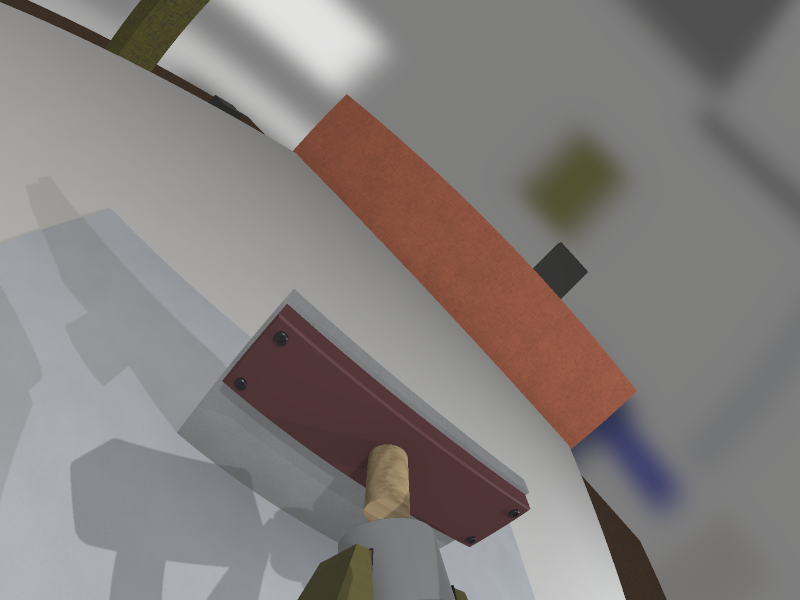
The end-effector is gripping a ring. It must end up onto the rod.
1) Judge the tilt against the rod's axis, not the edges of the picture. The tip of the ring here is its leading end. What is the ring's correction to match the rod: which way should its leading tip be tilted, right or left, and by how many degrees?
Right, 10 degrees
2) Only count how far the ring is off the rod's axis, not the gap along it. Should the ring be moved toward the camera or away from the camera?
away from the camera
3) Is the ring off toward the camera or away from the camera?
toward the camera
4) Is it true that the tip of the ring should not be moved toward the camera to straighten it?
Yes
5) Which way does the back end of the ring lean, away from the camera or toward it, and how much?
Away from the camera, 4 degrees.
